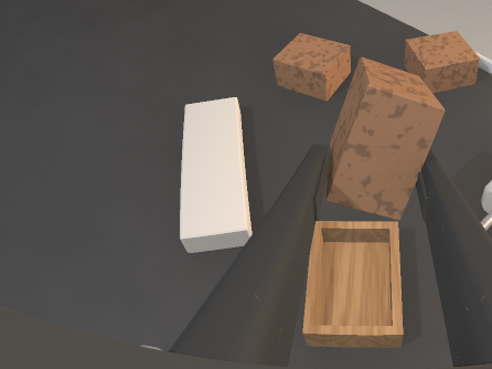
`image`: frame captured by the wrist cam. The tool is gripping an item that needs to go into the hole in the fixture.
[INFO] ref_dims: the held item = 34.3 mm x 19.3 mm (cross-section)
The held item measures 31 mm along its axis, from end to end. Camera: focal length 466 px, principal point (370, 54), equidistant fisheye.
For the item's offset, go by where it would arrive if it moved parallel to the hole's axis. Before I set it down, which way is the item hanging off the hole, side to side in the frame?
Right
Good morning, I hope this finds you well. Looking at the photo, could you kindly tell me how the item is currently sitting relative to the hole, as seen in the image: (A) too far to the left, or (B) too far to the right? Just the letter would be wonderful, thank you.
B
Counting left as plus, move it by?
3.0 mm
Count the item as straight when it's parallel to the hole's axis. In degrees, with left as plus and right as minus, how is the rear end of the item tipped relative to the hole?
-21°
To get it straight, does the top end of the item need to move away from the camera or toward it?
Toward
